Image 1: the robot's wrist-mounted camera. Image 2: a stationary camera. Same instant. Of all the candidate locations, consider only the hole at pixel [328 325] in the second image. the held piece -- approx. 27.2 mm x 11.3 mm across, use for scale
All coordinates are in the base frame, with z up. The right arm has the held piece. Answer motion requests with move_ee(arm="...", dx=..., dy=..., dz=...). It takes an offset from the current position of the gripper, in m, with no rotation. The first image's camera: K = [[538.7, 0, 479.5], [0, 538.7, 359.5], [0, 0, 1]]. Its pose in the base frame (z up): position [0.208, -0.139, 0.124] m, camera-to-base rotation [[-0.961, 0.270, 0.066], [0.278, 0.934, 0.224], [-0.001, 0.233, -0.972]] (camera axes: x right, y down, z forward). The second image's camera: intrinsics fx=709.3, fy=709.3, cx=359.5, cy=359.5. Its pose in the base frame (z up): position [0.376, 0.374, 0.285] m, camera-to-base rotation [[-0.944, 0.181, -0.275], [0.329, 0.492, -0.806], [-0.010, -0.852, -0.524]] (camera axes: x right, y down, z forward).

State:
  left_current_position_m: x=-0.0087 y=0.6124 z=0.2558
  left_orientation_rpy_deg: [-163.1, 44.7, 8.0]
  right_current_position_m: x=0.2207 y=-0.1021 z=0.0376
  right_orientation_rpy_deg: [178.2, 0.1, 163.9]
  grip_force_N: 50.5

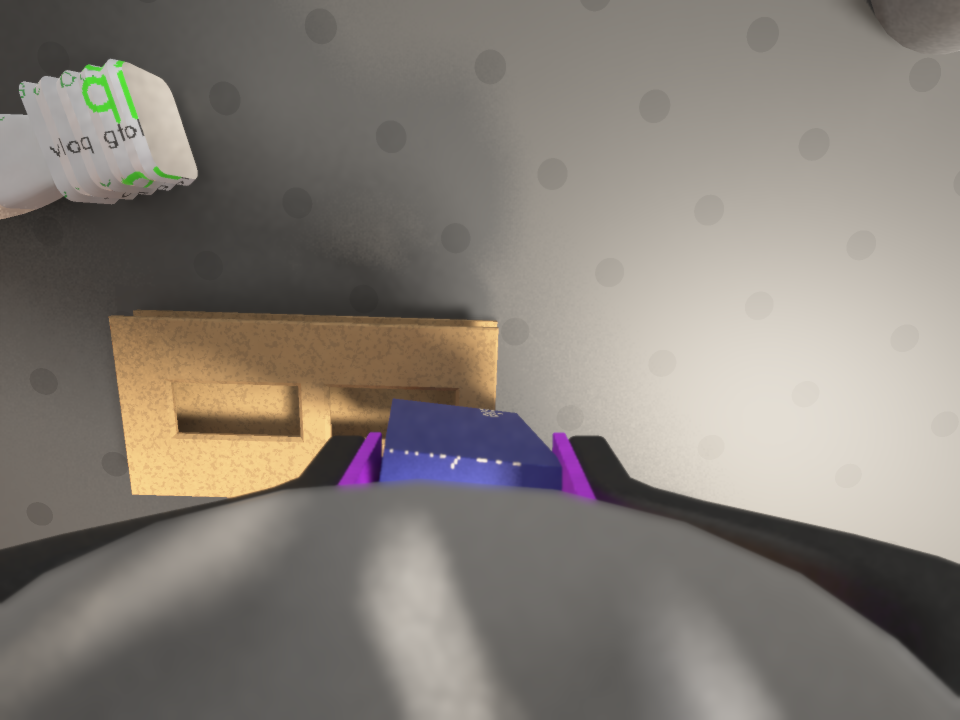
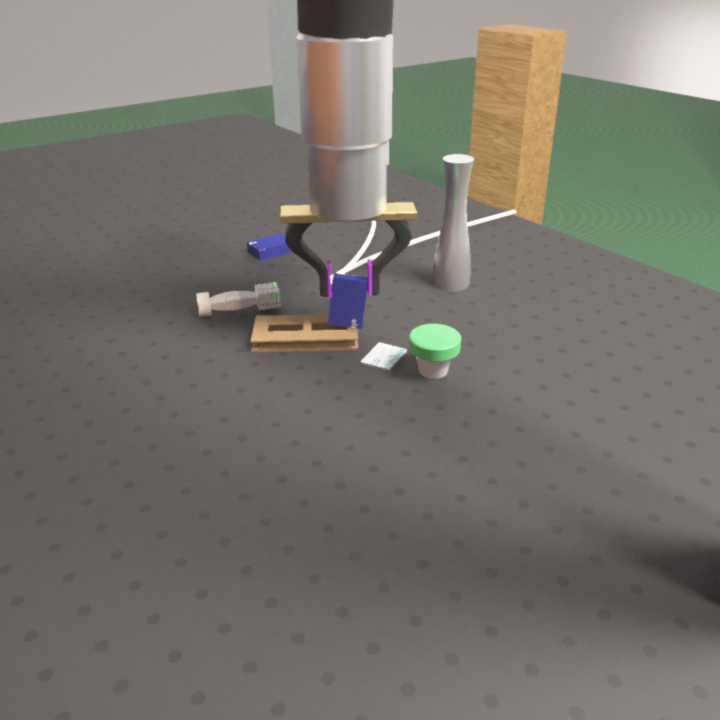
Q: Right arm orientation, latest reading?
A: [178.2, 0.1, 163.9]
